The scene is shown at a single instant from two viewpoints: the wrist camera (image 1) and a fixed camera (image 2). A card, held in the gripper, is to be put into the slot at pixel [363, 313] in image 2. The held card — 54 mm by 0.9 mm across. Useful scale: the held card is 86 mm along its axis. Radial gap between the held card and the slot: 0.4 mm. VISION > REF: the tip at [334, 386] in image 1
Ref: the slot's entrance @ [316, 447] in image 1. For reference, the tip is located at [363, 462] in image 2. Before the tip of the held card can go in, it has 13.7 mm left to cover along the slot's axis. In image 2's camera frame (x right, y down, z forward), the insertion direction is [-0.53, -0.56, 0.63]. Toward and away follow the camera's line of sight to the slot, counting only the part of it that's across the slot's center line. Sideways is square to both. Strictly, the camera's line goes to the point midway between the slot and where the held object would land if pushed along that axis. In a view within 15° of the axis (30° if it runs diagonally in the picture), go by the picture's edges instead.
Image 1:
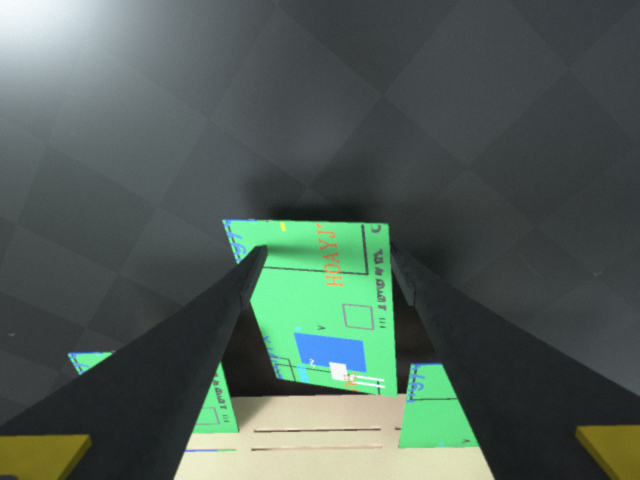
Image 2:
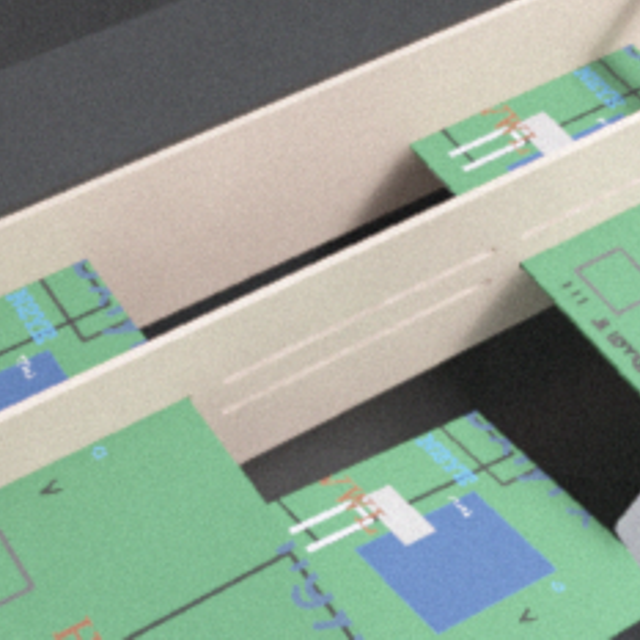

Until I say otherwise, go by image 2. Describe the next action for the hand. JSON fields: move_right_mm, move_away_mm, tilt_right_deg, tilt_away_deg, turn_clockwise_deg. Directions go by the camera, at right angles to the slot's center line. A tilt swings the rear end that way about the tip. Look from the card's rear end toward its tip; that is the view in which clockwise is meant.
{"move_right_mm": 15.6, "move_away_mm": -13.6, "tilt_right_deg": -7, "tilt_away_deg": -1, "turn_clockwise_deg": -16}

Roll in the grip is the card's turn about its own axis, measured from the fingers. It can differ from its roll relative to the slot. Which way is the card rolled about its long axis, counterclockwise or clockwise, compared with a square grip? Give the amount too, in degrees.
Clockwise, 16 deg

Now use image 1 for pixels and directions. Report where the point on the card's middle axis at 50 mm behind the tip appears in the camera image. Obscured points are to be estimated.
[317, 304]

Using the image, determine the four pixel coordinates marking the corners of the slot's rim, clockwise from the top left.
[252, 446], [381, 444], [381, 448], [252, 450]

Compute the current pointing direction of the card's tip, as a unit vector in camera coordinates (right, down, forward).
[0.15, 0.81, 0.57]

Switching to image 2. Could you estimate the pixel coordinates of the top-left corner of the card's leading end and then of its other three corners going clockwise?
[248, 512], [469, 413], [468, 417], [247, 516]

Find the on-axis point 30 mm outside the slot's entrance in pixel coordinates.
[470, 440]

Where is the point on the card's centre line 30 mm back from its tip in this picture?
[488, 583]

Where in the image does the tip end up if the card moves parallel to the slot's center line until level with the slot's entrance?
[319, 405]

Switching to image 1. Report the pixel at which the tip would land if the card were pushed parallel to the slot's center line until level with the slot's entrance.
[334, 405]

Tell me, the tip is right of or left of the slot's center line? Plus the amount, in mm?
Right, 8.5 mm

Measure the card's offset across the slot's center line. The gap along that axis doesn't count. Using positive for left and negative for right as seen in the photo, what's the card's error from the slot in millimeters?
-8.5 mm
